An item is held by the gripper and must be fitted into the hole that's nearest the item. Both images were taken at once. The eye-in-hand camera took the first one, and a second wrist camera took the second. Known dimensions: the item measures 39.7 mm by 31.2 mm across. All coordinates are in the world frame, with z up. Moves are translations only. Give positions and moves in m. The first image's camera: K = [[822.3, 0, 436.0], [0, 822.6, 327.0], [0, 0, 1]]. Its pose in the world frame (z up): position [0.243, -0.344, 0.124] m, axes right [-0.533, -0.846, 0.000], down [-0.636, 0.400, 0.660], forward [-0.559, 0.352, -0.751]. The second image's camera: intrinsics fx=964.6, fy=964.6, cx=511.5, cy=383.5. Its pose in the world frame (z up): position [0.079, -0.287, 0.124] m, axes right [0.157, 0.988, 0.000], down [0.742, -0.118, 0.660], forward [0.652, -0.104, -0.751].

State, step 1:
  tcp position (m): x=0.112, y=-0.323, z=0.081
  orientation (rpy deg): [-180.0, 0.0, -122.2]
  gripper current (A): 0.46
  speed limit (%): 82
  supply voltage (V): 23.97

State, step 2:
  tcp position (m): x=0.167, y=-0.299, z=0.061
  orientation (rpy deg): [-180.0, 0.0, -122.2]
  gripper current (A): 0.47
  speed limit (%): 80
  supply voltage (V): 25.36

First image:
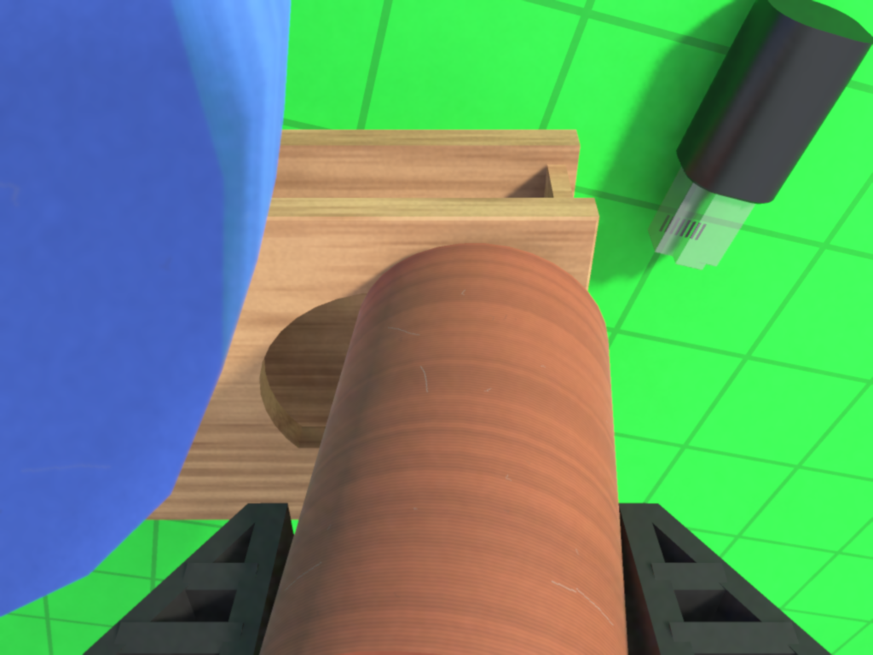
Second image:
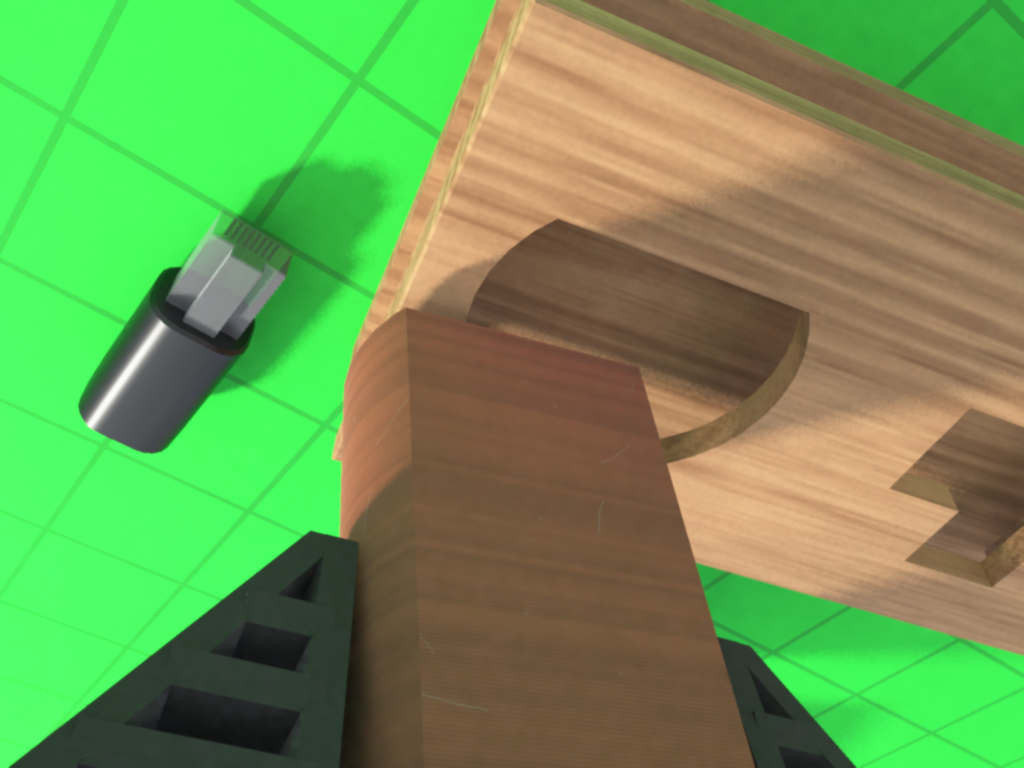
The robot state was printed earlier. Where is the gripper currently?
x=0.167, y=-0.299, z=0.061
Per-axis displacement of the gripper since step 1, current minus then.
x=0.055, y=0.024, z=-0.020
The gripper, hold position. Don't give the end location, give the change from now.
x=0.000, y=0.000, z=0.000
